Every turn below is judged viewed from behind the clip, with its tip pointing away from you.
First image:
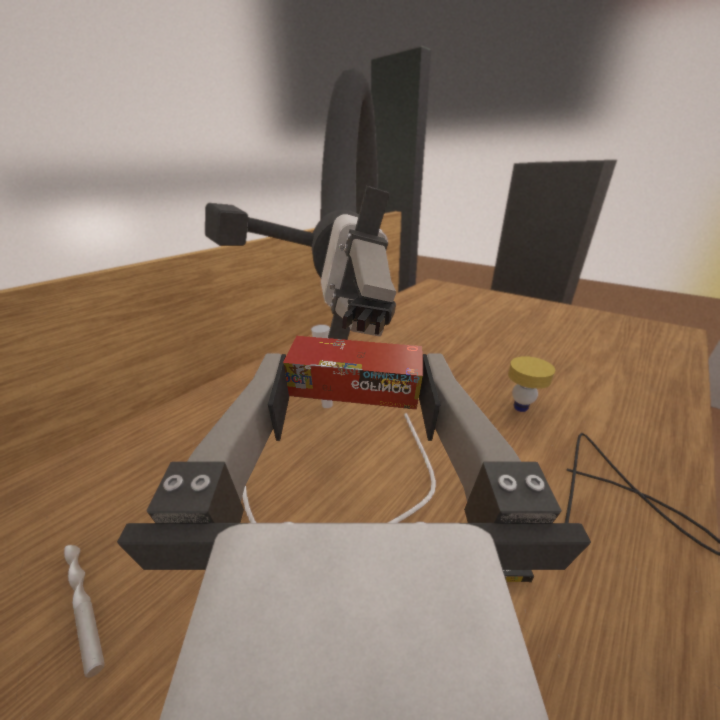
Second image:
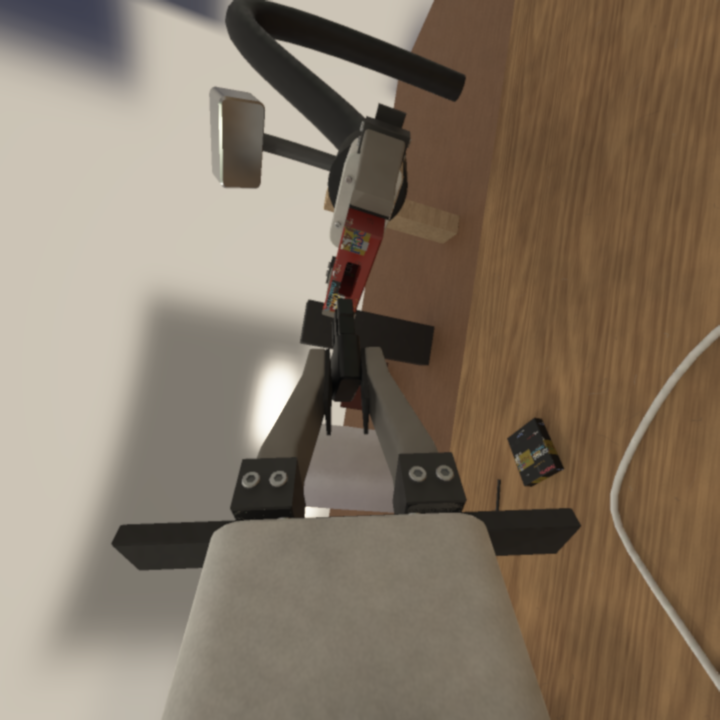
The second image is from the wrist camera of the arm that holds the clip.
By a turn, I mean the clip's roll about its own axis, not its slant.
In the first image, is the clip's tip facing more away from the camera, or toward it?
toward

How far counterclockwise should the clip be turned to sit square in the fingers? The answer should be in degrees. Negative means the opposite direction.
10
